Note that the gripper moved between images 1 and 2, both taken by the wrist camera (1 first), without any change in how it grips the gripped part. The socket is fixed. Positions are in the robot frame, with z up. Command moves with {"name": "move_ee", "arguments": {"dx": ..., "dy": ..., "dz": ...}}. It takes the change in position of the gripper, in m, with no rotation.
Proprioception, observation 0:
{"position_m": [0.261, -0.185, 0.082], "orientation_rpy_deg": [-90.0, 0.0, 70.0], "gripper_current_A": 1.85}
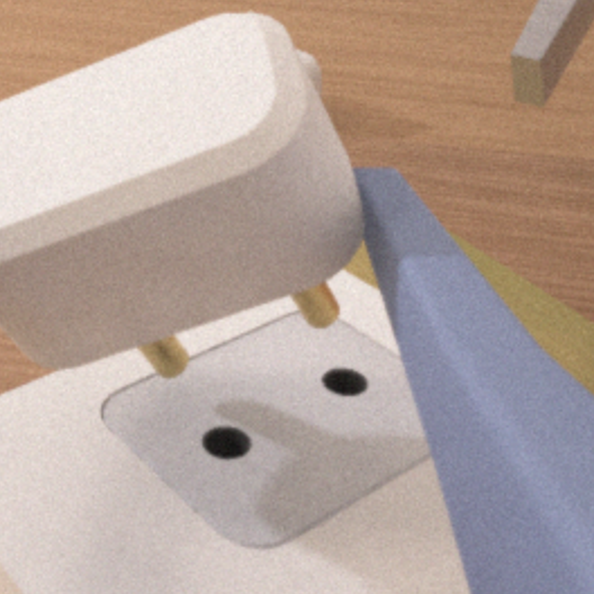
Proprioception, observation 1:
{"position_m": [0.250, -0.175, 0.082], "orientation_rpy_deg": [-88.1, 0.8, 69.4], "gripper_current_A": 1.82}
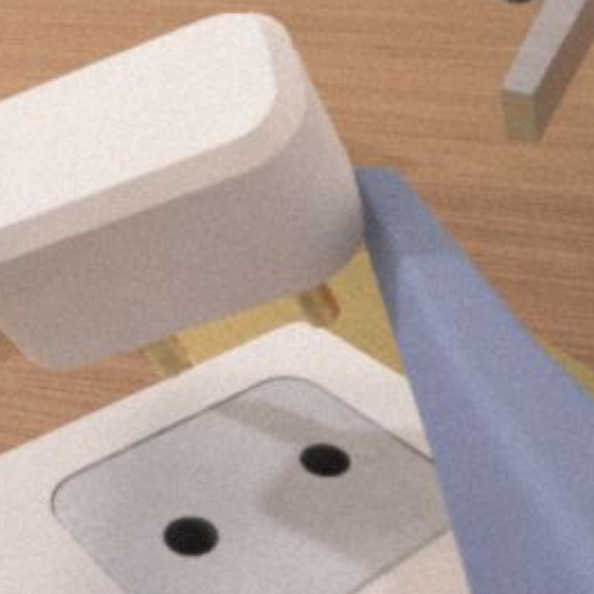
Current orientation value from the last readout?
[-88.1, 0.8, 69.4]
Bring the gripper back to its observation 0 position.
{"name": "move_ee", "arguments": {"dx": 0.011, "dy": -0.010, "dz": 0.000}}
